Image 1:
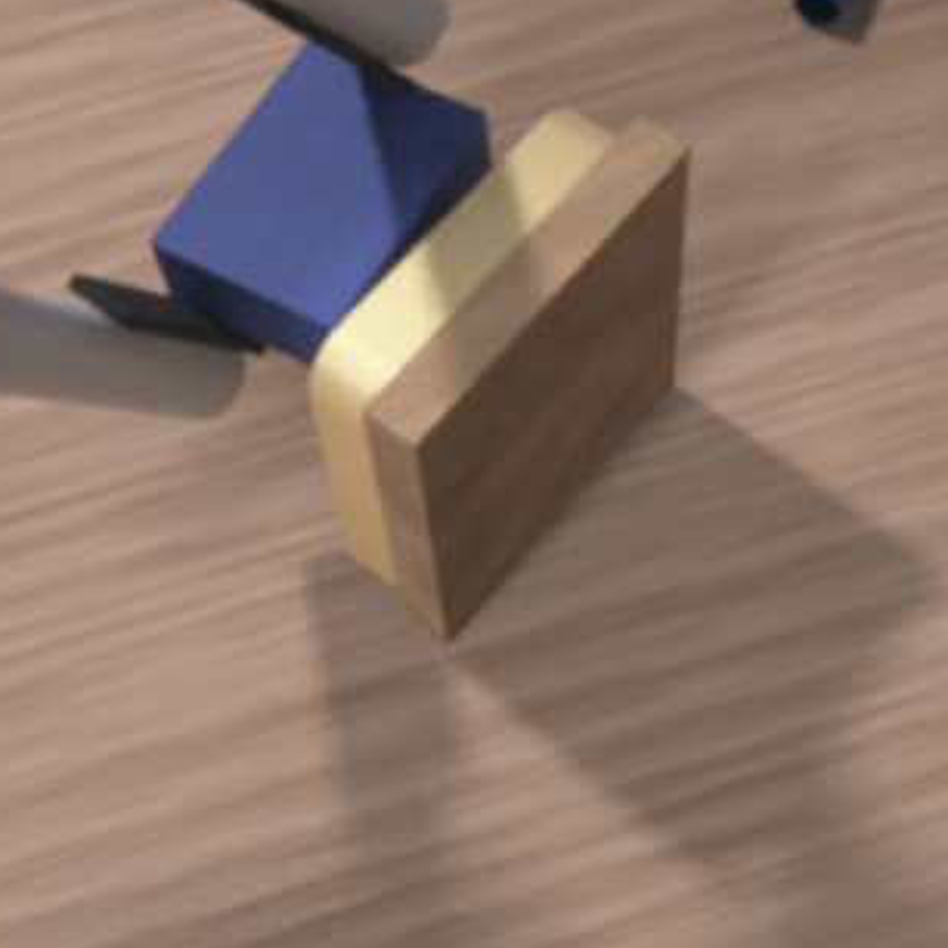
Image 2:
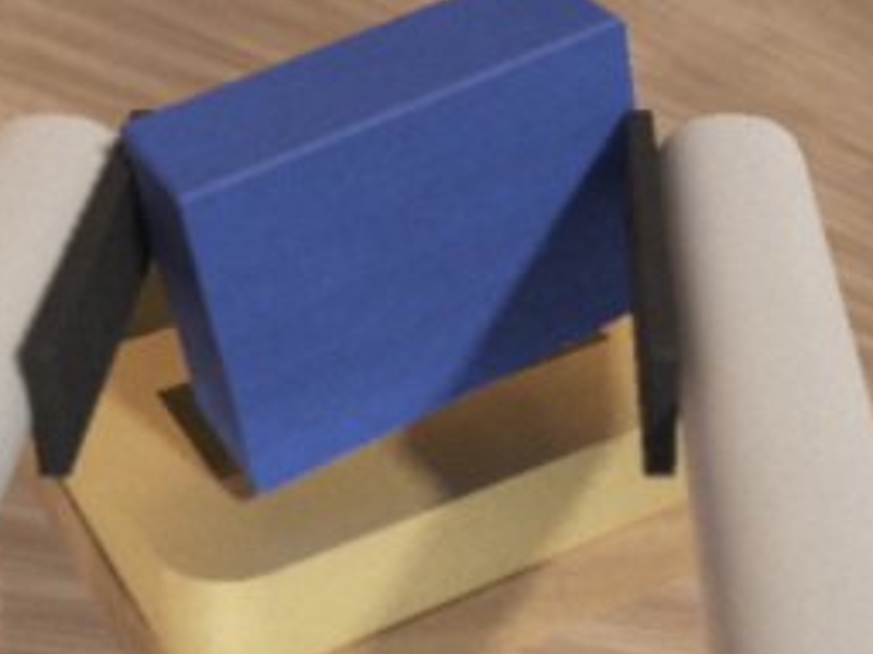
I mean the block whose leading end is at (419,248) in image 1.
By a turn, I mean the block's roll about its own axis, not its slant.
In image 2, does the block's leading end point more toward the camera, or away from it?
Away

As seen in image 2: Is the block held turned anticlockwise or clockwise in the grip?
Anticlockwise
